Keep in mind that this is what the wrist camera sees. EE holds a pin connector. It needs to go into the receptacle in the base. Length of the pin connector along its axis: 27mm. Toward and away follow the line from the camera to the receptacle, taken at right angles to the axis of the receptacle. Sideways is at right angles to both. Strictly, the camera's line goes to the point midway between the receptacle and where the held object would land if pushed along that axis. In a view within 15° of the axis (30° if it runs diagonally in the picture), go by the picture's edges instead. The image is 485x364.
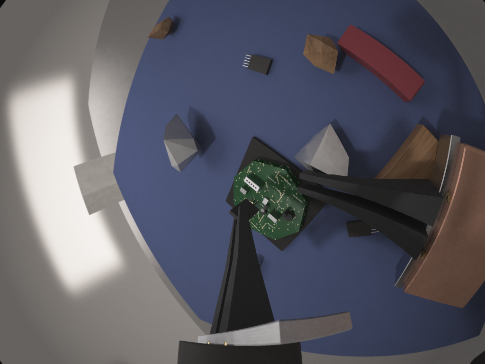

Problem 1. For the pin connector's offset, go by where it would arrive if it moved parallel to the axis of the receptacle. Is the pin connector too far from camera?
No

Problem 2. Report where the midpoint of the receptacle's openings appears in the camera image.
[251, 184]

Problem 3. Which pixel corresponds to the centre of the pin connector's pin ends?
[256, 201]

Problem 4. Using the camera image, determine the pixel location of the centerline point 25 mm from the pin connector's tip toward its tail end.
[237, 216]

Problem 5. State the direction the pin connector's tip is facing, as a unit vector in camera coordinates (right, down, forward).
[0.56, -0.37, 0.74]

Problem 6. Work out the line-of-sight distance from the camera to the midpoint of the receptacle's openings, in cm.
16.0 cm

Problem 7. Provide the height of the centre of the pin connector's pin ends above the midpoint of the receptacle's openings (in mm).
10.6 mm

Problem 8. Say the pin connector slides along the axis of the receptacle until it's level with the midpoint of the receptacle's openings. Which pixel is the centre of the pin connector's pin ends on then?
[263, 196]

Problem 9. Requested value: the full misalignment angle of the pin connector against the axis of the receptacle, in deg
3°
